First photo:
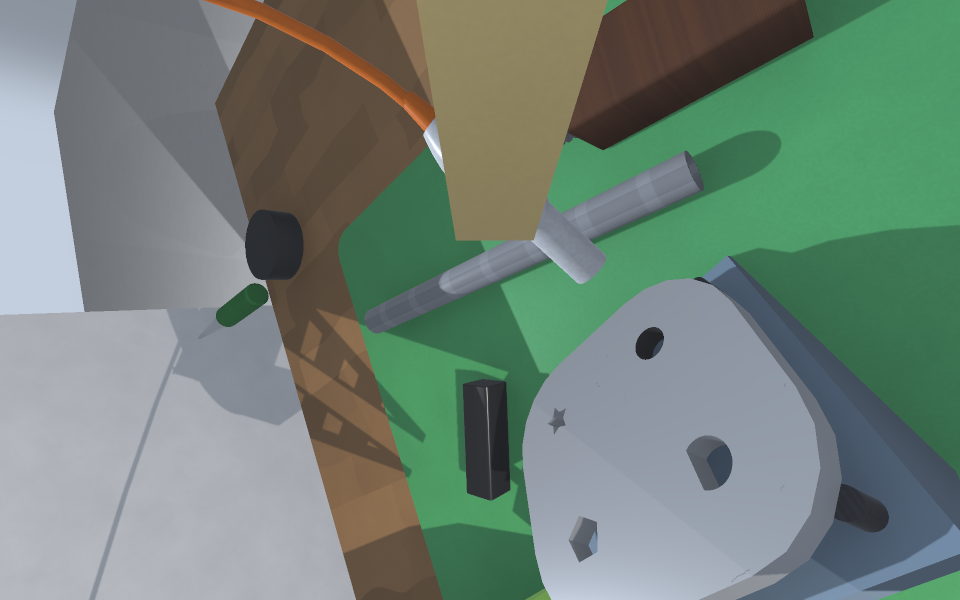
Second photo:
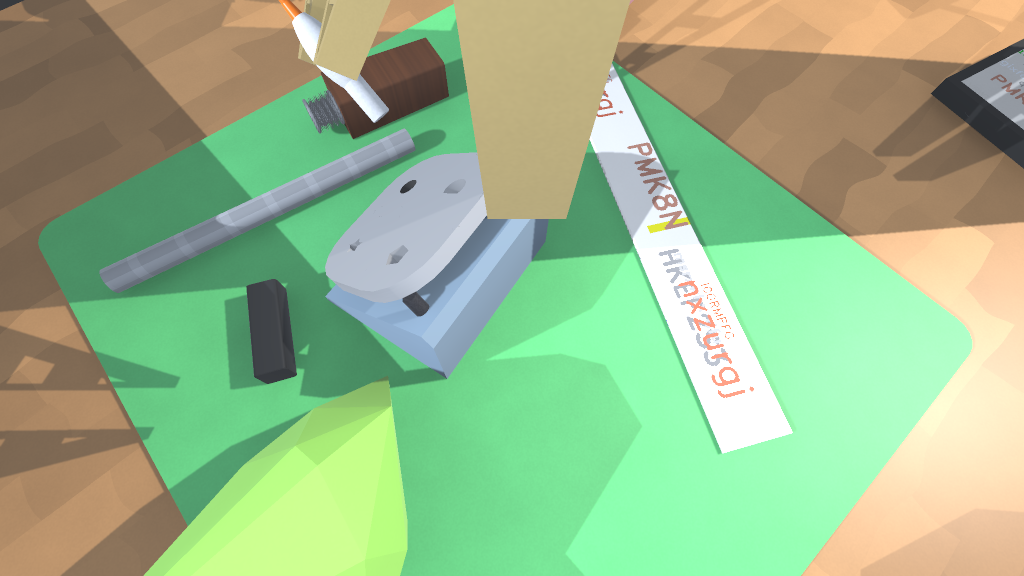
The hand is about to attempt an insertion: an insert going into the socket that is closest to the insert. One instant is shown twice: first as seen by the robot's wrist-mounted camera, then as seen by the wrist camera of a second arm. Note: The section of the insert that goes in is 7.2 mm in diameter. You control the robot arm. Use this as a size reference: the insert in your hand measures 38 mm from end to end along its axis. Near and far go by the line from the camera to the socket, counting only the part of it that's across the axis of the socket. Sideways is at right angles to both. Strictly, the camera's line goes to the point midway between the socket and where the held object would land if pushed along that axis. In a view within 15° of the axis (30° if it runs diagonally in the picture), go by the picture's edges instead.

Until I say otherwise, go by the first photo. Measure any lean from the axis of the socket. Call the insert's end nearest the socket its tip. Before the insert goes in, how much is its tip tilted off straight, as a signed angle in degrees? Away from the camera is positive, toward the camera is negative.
-14.6°
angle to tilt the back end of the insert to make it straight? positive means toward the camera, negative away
+14.6°
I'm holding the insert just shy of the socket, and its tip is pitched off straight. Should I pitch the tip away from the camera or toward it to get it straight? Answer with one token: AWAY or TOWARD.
AWAY
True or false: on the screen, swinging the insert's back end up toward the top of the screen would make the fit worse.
True
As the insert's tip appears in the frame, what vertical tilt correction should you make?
Tip tilted up
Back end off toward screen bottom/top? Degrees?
Toward screen top, 12.1°
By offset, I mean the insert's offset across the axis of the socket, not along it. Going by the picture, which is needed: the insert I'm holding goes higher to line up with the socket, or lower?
lower
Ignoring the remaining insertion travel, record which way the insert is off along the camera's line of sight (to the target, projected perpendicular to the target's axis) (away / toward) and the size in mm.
Toward, 4.7 mm
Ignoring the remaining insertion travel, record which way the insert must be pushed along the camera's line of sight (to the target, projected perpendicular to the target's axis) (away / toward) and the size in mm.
Away, 4.7 mm
